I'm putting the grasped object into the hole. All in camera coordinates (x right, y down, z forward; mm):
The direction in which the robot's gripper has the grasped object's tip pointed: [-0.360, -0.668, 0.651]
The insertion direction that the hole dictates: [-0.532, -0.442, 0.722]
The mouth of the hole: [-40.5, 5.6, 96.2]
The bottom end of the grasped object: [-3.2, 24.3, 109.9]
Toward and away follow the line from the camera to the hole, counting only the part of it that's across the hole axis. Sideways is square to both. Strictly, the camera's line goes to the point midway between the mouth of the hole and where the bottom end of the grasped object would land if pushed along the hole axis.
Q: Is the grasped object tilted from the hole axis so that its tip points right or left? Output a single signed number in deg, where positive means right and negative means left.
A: 14

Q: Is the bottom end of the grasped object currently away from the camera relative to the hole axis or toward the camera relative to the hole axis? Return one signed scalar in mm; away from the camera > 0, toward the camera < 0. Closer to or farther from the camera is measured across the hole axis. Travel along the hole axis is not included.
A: 32.8

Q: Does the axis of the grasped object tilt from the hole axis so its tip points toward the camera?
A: yes

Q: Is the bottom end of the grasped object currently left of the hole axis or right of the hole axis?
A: right
